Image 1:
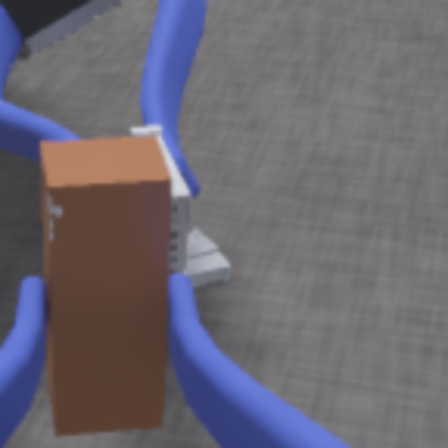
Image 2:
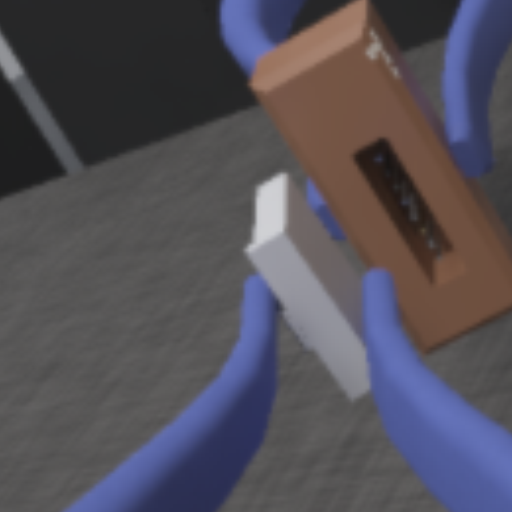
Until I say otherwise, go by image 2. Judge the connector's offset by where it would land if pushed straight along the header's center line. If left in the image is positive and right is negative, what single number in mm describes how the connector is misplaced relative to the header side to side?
+13.3 mm
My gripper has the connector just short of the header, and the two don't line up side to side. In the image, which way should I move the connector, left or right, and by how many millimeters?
Right, 13.3 mm
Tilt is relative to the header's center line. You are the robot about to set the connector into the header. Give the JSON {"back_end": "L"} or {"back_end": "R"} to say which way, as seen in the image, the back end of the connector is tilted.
{"back_end": "R"}
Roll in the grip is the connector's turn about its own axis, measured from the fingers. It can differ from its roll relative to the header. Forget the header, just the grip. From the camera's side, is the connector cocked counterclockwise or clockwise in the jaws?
counterclockwise
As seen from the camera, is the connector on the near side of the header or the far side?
far
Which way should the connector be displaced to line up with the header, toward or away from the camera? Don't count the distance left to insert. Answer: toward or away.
toward
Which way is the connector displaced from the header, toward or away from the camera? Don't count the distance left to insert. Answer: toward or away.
away
